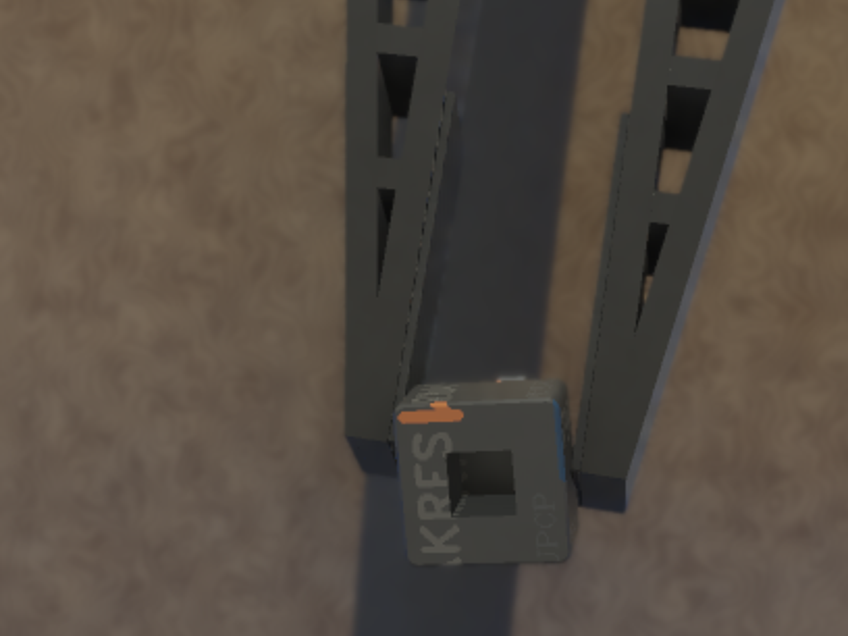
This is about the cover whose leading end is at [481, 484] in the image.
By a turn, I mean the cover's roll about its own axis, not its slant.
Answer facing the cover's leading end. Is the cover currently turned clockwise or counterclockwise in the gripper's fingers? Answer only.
counterclockwise
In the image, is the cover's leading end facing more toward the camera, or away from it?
toward
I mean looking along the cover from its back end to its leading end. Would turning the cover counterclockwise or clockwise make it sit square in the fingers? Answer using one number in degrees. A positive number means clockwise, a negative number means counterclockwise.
-11
